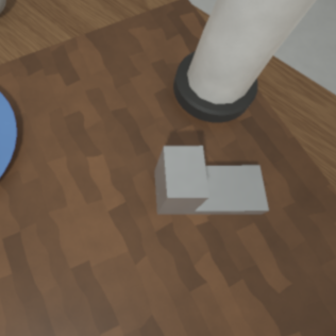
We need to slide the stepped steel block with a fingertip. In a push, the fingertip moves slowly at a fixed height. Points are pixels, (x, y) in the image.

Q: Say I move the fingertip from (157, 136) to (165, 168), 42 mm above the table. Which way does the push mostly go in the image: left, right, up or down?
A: down

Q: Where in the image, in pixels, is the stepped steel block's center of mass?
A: (194, 184)

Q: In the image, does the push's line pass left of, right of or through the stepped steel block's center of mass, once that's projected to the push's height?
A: Left of it

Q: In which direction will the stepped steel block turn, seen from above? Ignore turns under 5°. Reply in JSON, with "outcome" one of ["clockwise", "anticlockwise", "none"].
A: {"outcome": "anticlockwise"}
